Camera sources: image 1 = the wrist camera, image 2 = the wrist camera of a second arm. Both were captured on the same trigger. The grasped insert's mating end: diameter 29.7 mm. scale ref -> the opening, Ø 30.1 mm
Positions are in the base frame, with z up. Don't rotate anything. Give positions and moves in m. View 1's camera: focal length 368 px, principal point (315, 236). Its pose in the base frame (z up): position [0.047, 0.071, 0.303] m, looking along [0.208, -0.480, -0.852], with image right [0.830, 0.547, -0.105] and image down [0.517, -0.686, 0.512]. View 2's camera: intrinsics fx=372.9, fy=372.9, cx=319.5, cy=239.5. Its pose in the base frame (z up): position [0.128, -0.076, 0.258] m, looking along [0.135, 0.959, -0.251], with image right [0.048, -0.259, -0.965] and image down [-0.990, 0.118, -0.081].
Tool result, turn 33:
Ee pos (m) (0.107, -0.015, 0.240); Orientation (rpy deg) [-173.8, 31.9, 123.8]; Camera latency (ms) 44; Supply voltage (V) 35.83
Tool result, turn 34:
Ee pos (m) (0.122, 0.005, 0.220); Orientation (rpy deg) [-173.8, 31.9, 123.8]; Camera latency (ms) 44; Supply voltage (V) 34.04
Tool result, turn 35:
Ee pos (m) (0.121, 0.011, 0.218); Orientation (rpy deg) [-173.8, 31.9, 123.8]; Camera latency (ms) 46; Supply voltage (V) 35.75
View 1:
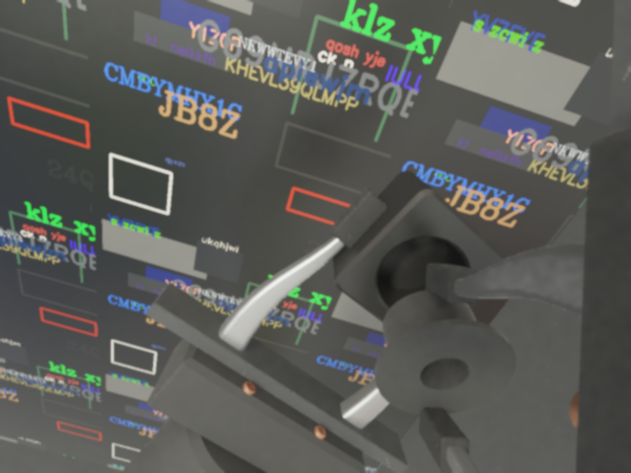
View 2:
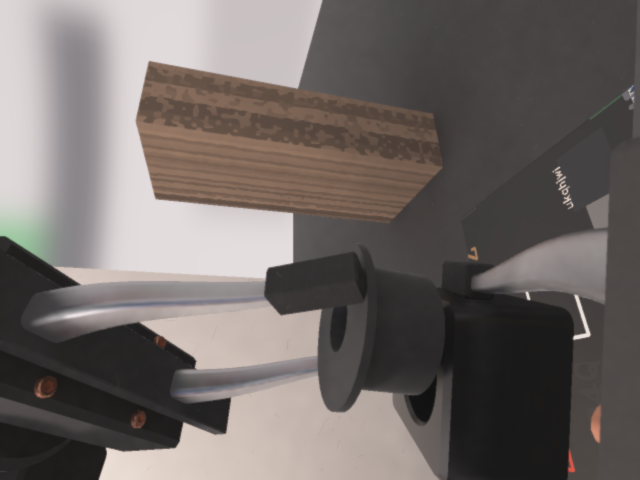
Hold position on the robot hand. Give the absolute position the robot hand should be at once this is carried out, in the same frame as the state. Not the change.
(0.121, 0.011, 0.218)
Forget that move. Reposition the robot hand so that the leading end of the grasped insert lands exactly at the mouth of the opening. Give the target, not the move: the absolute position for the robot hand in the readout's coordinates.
(0.112, 0.021, 0.212)
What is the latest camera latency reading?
46 ms
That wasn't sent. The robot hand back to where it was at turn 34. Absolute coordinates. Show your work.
Now at (0.121, 0.011, 0.218)
Move by (0.001, -0.006, 0.002)
x: 0.121 + 0.001 = 0.122
y: 0.011 - 0.006 = 0.005
z: 0.218 + 0.002 = 0.220
Final answer: (0.122, 0.005, 0.220)
